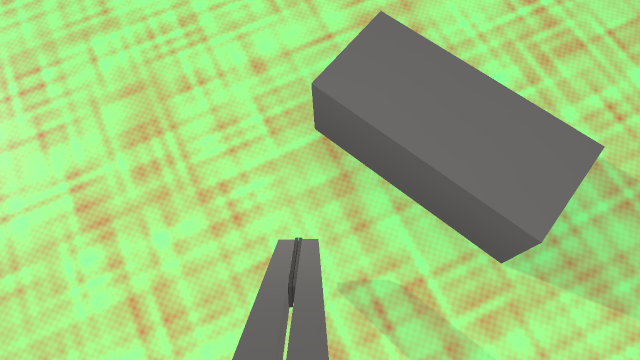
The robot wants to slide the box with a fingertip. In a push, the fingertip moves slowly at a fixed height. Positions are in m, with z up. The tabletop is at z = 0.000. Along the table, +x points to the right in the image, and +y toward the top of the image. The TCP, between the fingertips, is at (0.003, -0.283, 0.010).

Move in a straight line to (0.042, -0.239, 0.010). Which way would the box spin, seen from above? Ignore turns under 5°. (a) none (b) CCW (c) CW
c

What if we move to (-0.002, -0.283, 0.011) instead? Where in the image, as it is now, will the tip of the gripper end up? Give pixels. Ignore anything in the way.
(284, 246)
